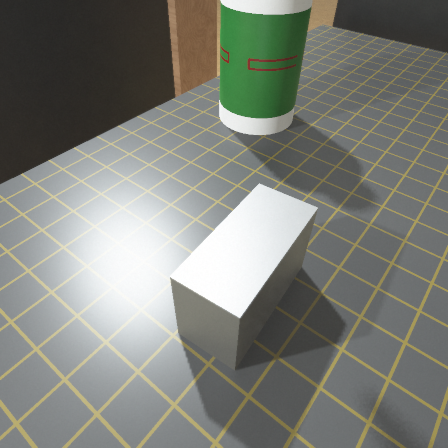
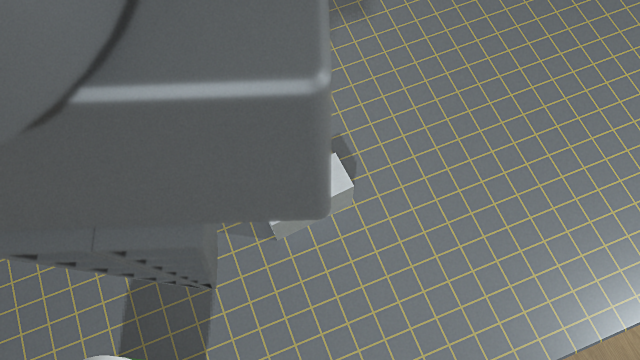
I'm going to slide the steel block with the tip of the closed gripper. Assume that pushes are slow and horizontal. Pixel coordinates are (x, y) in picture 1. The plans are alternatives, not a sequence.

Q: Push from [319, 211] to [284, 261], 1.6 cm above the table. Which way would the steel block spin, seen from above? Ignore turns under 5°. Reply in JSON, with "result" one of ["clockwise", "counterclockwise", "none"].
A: {"result": "clockwise"}

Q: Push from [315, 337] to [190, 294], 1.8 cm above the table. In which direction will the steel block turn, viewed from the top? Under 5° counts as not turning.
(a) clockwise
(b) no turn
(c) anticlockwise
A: a
